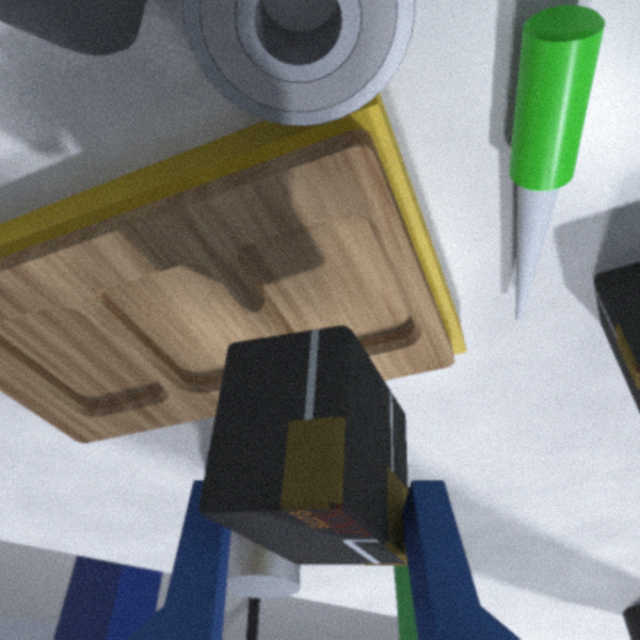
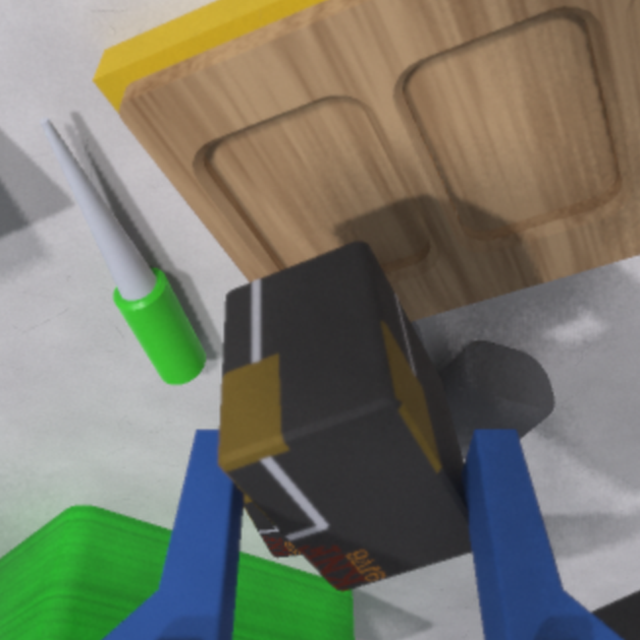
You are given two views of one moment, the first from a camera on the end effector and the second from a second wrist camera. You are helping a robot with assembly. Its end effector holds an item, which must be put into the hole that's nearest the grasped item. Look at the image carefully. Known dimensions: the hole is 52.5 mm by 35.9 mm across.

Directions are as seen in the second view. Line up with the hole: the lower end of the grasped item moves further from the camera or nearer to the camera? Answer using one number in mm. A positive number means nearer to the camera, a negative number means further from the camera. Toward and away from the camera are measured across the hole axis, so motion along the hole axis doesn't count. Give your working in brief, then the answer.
The second view: leading end at [340, 340], hole at [324, 214]
The first view: leading end at [323, 381], hole at [331, 301]
Let g be the gap along the axis, d the offset away from the second view's camera, and s the offset to the right in the second view
s ≈ 2.3 mm
In the second view it looks 24.4 mm out along the axis: 0.69 g + 0.72 d - 0.01 s = 24.4
In the first view it looks 18.5 mm out along the axis: 0.75 g - 0.66 d - 0.02 s = 18.5
Solving: g = 29.6 mm, d = 5.5 mm
Answer: 5.5

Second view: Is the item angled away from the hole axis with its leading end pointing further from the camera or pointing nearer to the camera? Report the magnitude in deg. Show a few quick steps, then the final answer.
Leading end at [340, 340]
30 mm back along its center line: [359, 481]
If it were straight, that would be at [348, 493]
The difference has a component of 9.6 px nearer to the camera
At about 2.94 px/mm, that's 9.6 / 2.94 = 3.3 mm
Its rear end leans asin(3.3 / 30) = 6° that way, so its leading end points further from the camera
Answer: 6 degrees further

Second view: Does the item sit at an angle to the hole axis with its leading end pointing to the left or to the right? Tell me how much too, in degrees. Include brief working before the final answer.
Leading end at [340, 340]
30 mm back along its center line: [359, 481]
If it were straight, that would be at [348, 493]
The difference has a component of 11.4 px to the right
At about 6.22 px/mm, that's 11.4 / 6.22 = 1.8 mm
Its rear end leans asin(1.8 / 30) = 3° that way, so its leading end points to the left
Answer: 3 degrees left

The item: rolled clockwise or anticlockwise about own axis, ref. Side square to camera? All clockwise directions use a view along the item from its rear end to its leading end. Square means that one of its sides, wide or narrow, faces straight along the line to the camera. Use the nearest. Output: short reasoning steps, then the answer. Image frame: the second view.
Across its leading end, its midline runs from [279, 363] to [403, 316]
Square to the camera, that would run from [273, 349] to [407, 331]
So it's rolled about 18° anticlockwise
Answer: anticlockwise

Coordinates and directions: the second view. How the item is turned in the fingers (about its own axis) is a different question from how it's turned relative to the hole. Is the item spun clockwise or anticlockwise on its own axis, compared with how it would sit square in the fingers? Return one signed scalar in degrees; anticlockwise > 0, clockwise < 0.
24
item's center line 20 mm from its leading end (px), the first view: [318, 466]
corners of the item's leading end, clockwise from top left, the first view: [229, 342], [346, 324], [403, 413], [307, 422]
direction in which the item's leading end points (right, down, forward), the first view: [0.09, -0.81, 0.59]
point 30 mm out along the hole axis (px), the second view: [327, 324]
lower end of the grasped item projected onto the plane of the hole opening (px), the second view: [335, 232]
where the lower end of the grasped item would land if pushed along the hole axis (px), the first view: [323, 287]

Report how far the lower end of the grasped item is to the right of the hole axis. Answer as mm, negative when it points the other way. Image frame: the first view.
-2.2

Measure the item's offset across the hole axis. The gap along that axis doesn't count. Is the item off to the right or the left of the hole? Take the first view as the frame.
It's off to the left.

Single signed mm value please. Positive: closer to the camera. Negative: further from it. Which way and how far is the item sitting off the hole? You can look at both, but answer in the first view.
5.6

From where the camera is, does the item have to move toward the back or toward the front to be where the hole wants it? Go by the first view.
back
